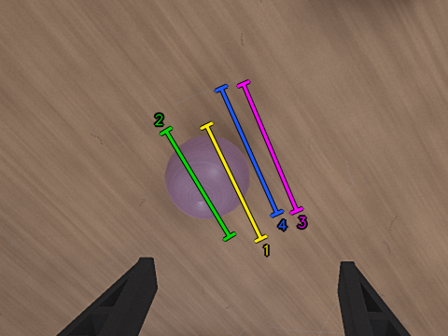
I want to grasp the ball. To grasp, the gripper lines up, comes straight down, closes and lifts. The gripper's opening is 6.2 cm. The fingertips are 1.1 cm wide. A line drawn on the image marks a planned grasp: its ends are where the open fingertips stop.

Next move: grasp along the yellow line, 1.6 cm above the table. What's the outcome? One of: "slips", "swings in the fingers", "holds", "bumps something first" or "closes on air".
holds
